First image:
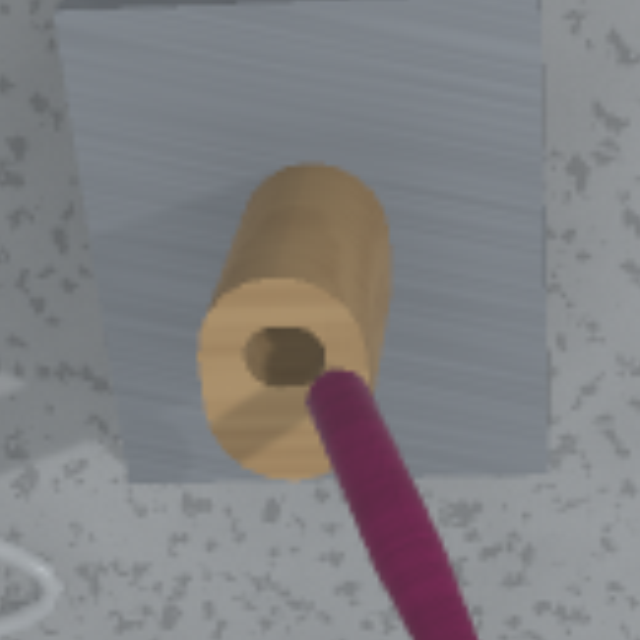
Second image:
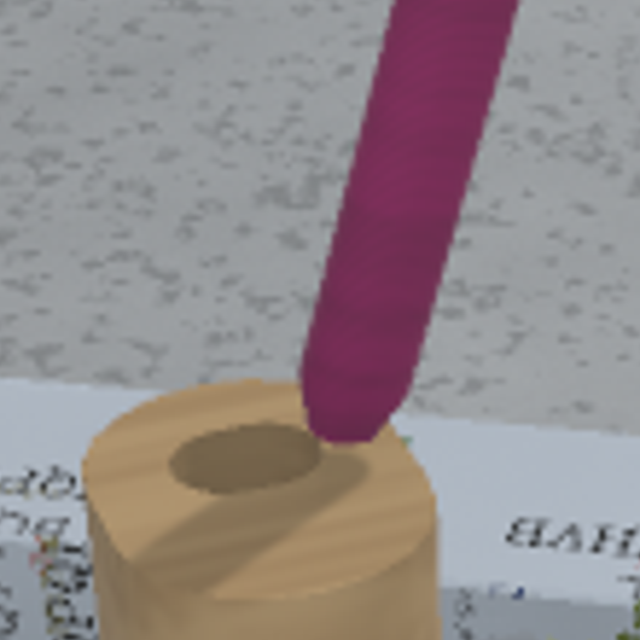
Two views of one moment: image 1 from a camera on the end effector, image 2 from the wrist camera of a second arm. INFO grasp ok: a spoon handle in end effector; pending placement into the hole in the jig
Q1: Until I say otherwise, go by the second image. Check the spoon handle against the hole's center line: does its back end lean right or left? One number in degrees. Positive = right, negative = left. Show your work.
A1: Leading end at (341, 430)
20 mm back along its center line: (410, 170)
If it were straight, that would be at (328, 170)
The difference has a component of 83.0 px right
At about 14.81 px/mm, that's 83.0 / 14.81 = 5.6 mm
Its back end leans asin(5.6 / 20) = 16° that way, so its leading end points left
Final answer: +16
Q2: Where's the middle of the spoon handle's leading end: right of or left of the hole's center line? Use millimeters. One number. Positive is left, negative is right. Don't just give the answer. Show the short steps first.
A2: Leading end at (341, 430), hole at (246, 457)
Gap along the axis ≈ 2.4 mm
Pushed straight in, it lands at (342, 459)
Its miss has a component of 96.1 px right
Scale that way ≈ 13.88 px/mm
Offset = 96.1 / 13.88 = 6.9 mm
Final answer: -6.9
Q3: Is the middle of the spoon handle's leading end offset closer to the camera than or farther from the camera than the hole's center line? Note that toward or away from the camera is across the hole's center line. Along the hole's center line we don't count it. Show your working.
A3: The second image: leading end at (341, 430), hole at (246, 457)
The first image: leading end at (331, 383), hole at (285, 357)
Let g be the gap along the axis, d the offset away from the second image's camera, and s the offset to the right in the second image
s ≈ 6.9 mm
In the second image it looks 1.4 mm out along the axis: 0.86 g + 0.51 d - 0.01 s = 1.4
In the first image it looks 1.7 mm out along the axis: 0.43 g - 0.9 d - 0.05 s = 1.7
Solving: g = 2.4 mm, d = -1.1 mm
Final answer: closer
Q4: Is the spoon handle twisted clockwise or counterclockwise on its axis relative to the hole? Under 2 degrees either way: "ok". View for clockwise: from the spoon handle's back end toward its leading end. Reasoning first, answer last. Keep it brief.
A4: Across its leading end, its midline runs from (312, 433) to (369, 427)
Matched to the hole, that would run from (307, 428) to (374, 432)
So it's rolled about 15° counterclockwise
Final answer: counterclockwise
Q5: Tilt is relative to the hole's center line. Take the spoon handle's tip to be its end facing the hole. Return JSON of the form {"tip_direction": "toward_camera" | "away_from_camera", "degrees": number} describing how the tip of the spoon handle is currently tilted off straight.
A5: {"tip_direction": "toward_camera", "degrees": 3}
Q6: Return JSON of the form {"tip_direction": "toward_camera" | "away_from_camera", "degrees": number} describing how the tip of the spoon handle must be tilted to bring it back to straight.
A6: {"tip_direction": "away_from_camera", "degrees": 3}
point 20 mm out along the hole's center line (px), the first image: (267, 421)
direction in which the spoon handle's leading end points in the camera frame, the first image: [-0.23, -0.58, 0.78]
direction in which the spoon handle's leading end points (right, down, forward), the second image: [-0.22, 0.78, 0.59]
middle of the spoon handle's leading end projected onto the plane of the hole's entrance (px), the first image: (332, 376)
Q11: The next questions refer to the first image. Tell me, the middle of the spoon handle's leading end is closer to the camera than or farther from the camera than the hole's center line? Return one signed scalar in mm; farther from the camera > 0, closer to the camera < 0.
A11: +1.0
